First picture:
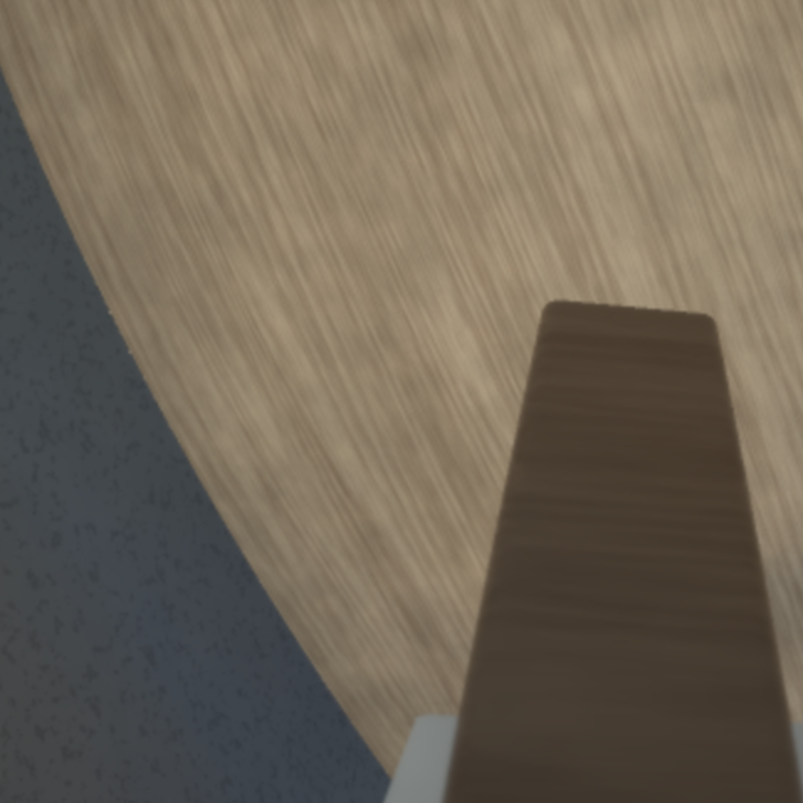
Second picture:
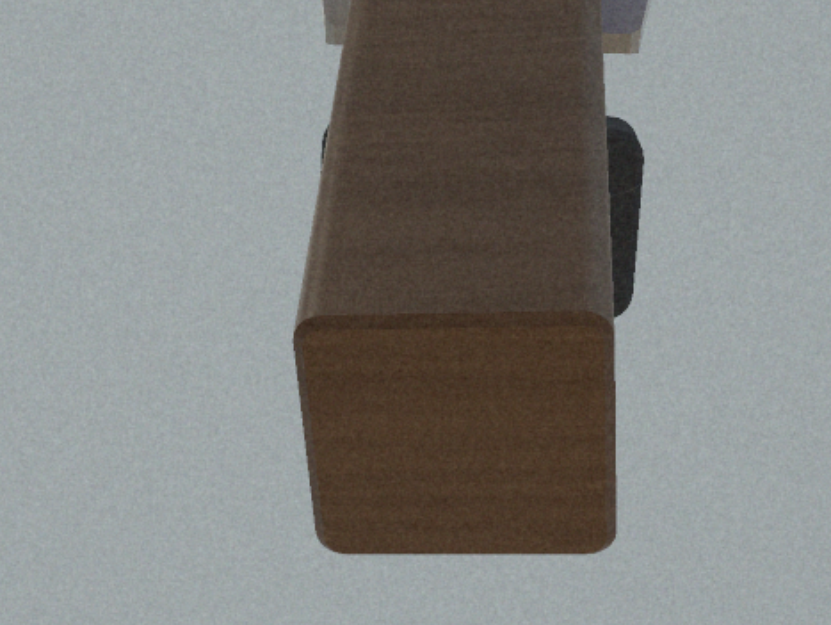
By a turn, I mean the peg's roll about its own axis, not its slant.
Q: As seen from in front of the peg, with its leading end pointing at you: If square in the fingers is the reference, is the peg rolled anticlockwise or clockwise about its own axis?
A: Anticlockwise
